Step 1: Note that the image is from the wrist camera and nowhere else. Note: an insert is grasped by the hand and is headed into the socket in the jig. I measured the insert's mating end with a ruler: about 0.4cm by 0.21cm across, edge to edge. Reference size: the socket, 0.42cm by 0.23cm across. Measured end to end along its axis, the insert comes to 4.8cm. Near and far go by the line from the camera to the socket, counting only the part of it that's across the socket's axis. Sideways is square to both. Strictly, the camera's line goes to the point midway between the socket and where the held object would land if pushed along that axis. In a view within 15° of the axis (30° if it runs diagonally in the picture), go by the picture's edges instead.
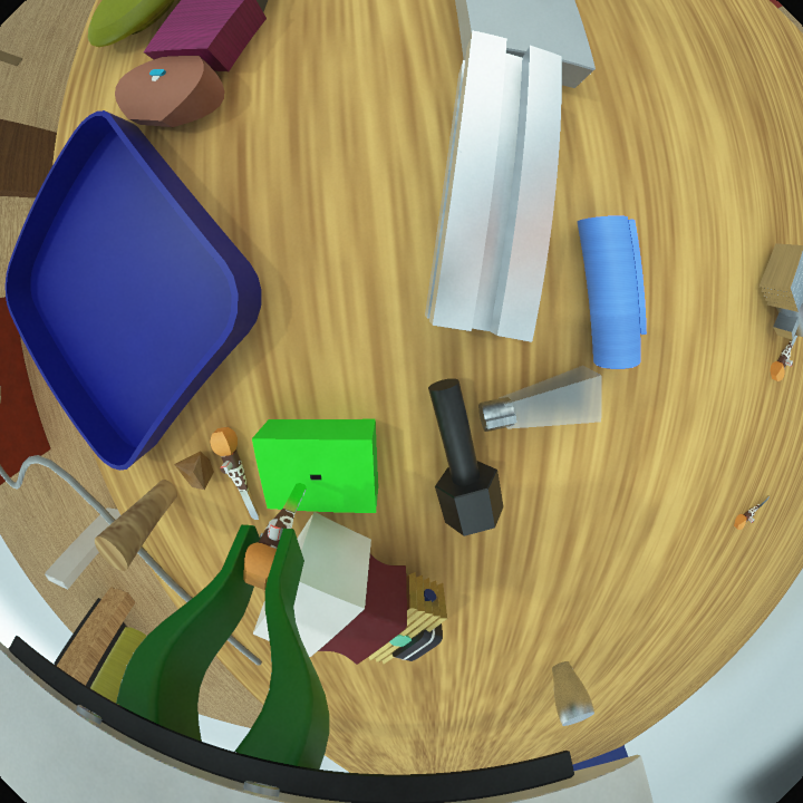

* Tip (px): (302, 484)
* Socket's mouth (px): (315, 477)
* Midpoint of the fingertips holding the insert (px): (274, 539)
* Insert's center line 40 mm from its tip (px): (264, 560)
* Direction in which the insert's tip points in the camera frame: [0.01, -0.31, 0.95]
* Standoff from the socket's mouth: 5 mm
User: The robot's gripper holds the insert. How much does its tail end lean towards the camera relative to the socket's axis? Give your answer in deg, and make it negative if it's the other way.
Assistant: 1.2
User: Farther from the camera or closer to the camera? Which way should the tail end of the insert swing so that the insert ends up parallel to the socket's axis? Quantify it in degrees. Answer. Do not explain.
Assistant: Farther, 1.2 degrees
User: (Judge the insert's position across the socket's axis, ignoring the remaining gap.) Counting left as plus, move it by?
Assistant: -4 mm
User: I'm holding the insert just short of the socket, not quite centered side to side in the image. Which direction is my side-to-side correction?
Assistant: Rightward.
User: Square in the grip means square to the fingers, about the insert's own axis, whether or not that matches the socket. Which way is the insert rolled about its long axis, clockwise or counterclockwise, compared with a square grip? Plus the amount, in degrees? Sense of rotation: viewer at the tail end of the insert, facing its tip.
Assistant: Hard to tell from this view: somewhere between 35.0 degrees clockwise and 4.0 degrees clockwise. I'd look again from closer, or from another side.
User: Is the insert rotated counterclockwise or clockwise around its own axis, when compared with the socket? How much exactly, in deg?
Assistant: Can't tell exactly from this view: somewhere between 30.0 degrees clockwise and 1.0 degrees counterclockwise. I'd look again from closer, or from another side.
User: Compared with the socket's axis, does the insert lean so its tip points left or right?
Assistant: Right
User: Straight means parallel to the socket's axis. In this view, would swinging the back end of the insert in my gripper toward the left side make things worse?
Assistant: Yes
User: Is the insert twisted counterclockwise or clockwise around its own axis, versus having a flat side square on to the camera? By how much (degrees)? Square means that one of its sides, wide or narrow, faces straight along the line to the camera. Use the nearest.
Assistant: Unclear from this view: probably between 7.0 degrees clockwise and 24.0 degrees counterclockwise. A closer look or another angle would help.
